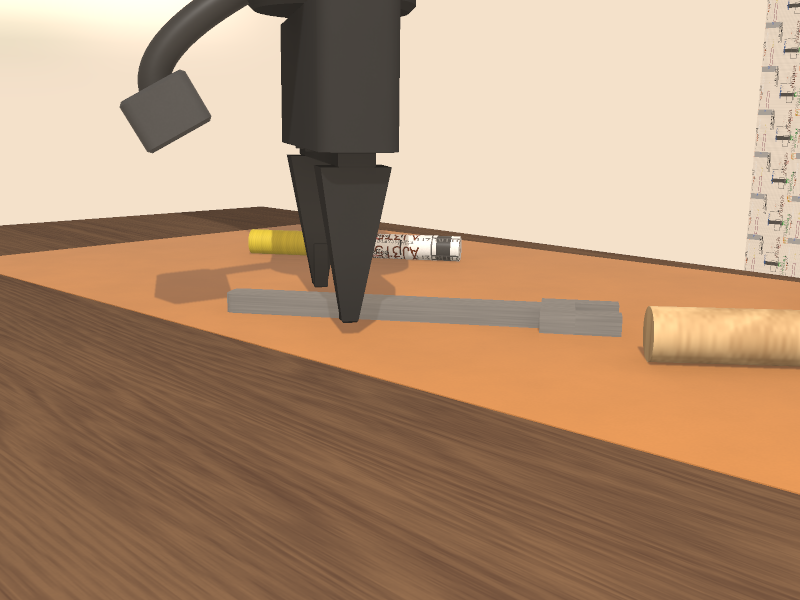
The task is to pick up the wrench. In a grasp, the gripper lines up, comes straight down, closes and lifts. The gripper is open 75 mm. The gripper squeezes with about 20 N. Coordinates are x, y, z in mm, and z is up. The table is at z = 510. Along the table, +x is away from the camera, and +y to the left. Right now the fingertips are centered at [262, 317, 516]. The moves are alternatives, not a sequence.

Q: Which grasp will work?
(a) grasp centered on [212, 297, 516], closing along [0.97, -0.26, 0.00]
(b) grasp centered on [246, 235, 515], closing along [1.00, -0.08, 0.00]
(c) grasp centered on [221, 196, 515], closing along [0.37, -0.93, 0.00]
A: (b)

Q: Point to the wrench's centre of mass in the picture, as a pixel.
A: [436, 309]

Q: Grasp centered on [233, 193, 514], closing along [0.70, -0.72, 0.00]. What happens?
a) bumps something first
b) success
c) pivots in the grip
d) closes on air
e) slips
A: c

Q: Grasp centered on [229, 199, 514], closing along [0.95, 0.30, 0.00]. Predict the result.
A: A finger hits the rod on the way in.

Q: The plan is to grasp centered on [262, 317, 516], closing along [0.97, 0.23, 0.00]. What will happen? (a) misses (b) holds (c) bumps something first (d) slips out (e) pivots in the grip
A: e
